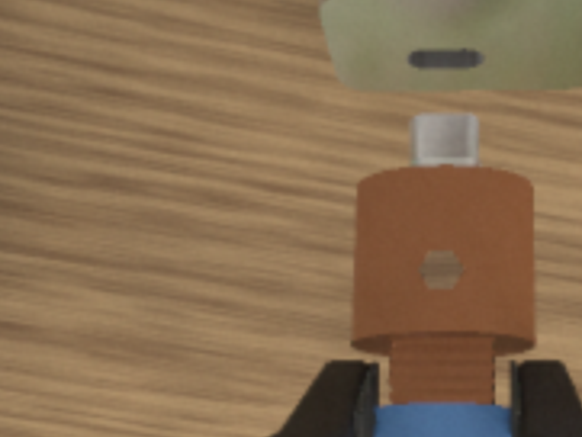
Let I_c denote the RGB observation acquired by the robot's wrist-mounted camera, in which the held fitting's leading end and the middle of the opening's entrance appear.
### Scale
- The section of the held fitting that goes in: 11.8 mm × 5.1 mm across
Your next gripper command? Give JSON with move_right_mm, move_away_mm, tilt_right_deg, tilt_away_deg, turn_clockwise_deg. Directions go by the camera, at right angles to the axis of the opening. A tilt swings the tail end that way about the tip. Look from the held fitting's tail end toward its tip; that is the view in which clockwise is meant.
{"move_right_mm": 0.0, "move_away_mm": 0.0, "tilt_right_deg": 0, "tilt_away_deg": 0, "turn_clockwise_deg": 0}
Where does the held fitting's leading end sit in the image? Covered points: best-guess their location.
[444, 120]
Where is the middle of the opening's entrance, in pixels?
[445, 59]
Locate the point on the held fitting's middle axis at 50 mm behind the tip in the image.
[442, 412]
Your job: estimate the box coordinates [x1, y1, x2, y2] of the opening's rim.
[406, 48, 483, 69]
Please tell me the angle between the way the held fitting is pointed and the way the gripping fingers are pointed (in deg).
59°
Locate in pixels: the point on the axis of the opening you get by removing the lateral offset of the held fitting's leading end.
[444, 120]
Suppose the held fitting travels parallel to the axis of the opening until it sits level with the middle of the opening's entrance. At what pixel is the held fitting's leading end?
[445, 59]
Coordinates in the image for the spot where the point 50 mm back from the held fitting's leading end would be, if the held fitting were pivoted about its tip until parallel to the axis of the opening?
[442, 412]
